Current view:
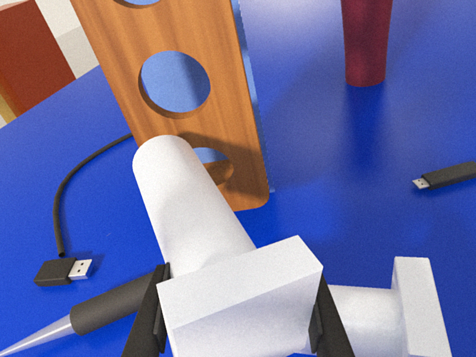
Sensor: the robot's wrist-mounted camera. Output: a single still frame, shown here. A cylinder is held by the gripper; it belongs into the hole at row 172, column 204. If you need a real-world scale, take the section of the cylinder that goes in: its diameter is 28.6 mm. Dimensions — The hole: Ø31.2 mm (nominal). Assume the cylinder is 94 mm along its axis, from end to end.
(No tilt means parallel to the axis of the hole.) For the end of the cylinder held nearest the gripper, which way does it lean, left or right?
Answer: right
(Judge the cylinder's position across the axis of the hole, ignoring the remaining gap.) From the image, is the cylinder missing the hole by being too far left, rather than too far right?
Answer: Yes
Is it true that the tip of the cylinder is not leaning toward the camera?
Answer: Yes
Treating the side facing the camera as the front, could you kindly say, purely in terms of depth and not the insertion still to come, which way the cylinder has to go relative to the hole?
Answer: Toward the back
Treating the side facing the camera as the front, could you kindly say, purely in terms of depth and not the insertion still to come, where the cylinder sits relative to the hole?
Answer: In front of it
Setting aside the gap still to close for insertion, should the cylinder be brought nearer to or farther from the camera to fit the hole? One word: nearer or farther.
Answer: farther
